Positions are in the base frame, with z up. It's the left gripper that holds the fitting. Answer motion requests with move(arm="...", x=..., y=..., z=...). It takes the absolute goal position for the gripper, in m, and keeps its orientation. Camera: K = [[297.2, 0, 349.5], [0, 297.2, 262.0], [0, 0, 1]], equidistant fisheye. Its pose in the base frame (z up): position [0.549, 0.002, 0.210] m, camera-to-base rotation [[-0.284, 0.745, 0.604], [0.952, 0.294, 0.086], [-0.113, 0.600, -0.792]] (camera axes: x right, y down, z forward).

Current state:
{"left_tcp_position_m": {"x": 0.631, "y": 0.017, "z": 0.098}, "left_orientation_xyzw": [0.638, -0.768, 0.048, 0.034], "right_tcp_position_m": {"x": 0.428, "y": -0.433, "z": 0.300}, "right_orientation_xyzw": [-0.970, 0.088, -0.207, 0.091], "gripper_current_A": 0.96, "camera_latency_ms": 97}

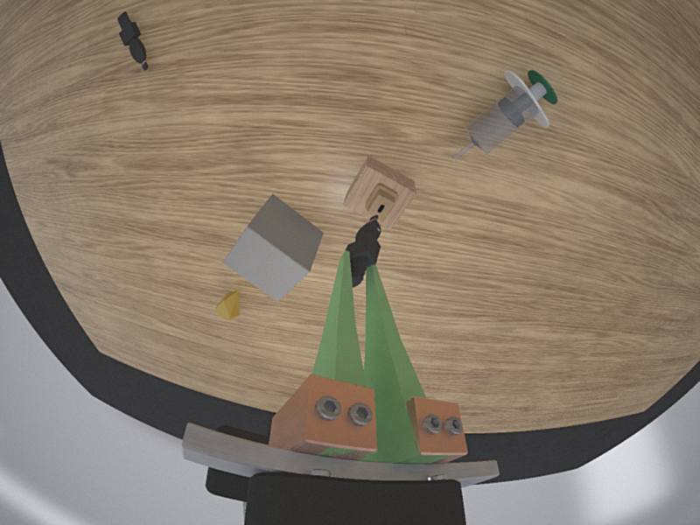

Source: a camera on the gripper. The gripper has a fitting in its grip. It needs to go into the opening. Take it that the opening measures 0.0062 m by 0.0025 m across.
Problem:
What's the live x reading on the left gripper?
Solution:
0.631
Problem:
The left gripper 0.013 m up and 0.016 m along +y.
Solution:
move(arm="left", x=0.631, y=0.033, z=0.111)
